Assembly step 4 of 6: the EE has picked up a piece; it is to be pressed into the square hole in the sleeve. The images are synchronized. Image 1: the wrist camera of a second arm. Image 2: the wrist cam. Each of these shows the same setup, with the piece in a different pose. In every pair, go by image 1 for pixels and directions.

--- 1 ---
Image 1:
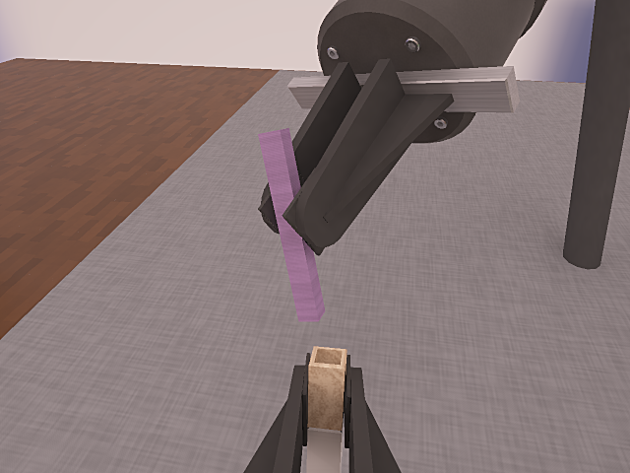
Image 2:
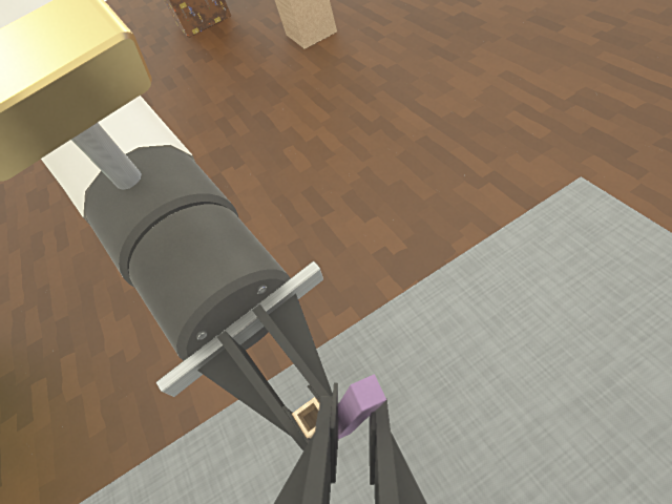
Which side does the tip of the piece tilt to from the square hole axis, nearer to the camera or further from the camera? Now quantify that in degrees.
nearer, 1 degree
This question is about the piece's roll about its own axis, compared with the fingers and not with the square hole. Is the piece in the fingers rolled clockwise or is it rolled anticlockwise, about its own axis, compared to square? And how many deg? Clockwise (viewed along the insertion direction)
anticlockwise, 27 degrees
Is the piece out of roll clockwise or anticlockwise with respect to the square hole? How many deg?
clockwise, 11 degrees
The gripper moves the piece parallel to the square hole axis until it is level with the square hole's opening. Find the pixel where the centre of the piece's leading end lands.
(311, 338)
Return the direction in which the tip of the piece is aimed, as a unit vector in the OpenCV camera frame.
[0.18, 0.95, 0.26]

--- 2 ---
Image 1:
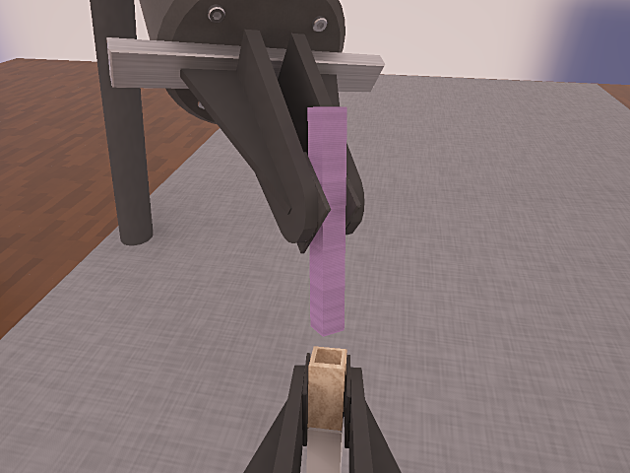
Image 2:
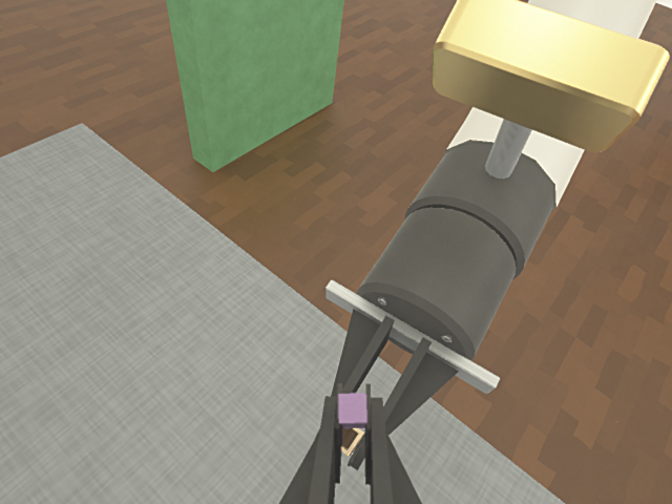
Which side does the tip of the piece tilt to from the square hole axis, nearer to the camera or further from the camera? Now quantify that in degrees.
0 degrees
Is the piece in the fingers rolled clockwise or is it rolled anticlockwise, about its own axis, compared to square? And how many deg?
anticlockwise, 3 degrees
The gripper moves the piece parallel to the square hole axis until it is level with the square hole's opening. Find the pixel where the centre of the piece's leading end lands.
(325, 369)
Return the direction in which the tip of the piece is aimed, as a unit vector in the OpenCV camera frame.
[0.01, 0.96, 0.29]

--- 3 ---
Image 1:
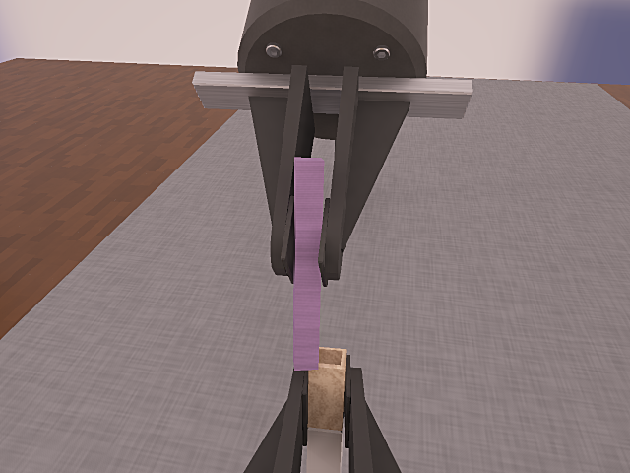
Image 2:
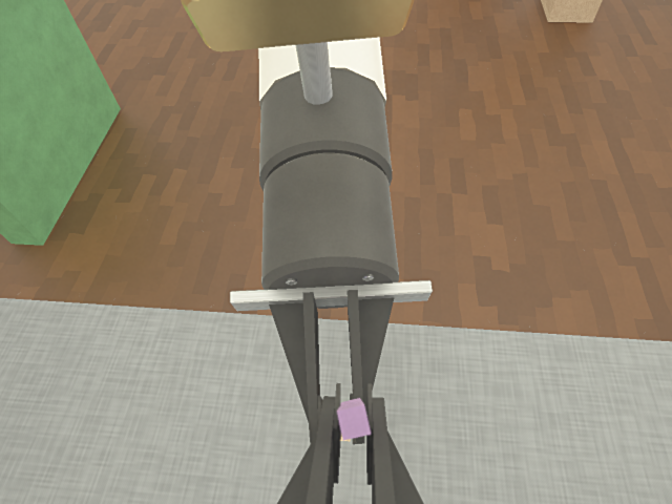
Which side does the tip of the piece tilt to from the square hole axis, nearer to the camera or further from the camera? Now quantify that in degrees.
0 degrees
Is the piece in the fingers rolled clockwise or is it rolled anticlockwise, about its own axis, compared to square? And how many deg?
anticlockwise, 14 degrees
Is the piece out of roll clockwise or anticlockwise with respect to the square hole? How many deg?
anticlockwise, 14 degrees
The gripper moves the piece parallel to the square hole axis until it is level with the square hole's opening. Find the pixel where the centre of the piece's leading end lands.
(305, 365)
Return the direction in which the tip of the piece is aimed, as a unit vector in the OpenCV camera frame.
[-0.02, 0.96, 0.29]

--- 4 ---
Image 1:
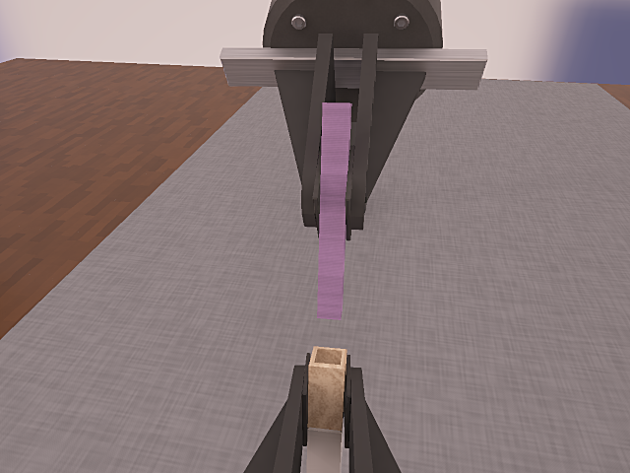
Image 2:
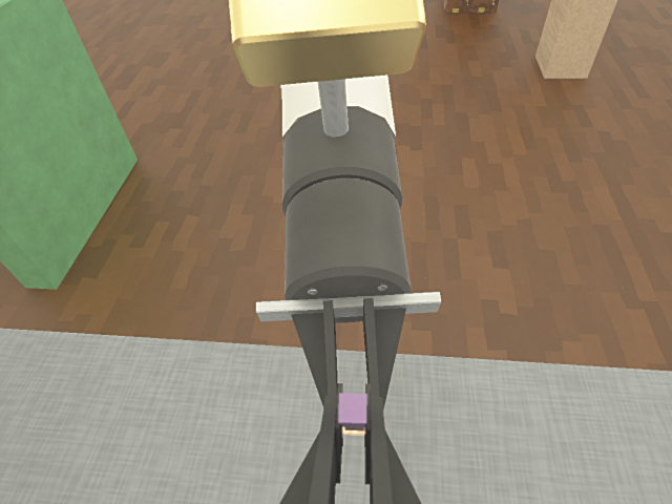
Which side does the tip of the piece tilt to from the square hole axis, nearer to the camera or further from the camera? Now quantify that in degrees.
0 degrees
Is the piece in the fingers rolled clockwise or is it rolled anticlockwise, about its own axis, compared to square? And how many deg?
0 degrees
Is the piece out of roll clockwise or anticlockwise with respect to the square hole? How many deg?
0 degrees
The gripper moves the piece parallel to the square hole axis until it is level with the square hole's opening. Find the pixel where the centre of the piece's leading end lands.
(328, 356)
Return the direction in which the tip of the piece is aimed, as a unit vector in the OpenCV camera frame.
[-0.02, 0.96, 0.29]

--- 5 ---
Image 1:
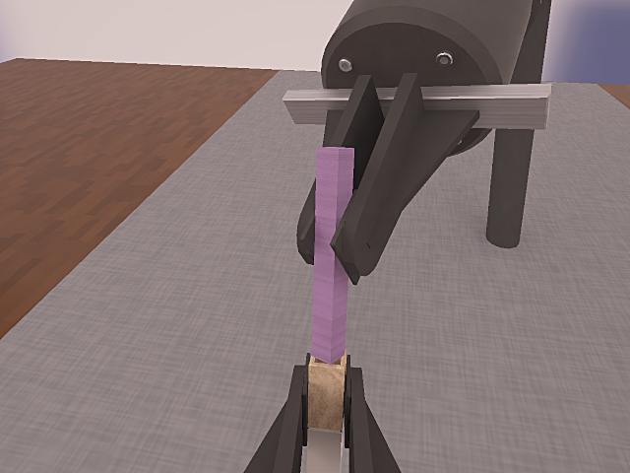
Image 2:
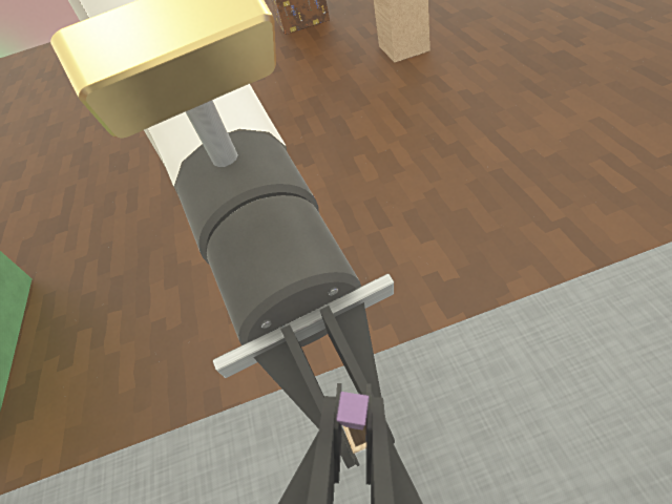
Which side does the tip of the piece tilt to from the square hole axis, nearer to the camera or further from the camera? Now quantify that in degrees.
nearer, 2 degrees
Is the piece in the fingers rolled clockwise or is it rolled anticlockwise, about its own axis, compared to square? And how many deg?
clockwise, 8 degrees
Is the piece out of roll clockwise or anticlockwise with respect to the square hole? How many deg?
clockwise, 32 degrees
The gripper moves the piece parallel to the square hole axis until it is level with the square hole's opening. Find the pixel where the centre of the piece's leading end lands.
(327, 365)
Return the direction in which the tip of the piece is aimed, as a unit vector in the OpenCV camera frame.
[-0.03, 0.97, 0.25]
